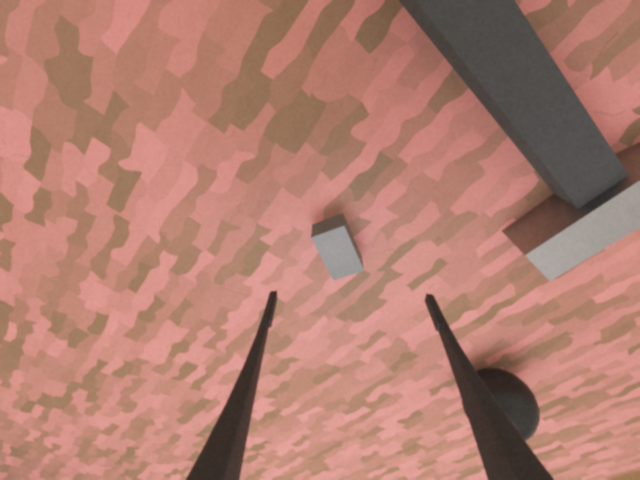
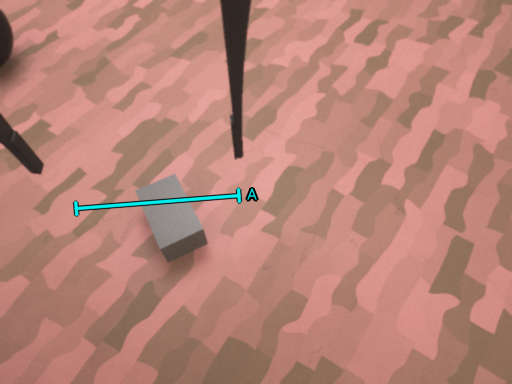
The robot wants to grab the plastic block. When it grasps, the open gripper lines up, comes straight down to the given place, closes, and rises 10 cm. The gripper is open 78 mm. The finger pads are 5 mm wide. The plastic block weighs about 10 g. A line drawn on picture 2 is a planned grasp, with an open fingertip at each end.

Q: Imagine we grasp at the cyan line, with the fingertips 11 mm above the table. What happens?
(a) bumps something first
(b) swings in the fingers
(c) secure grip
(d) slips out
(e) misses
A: c
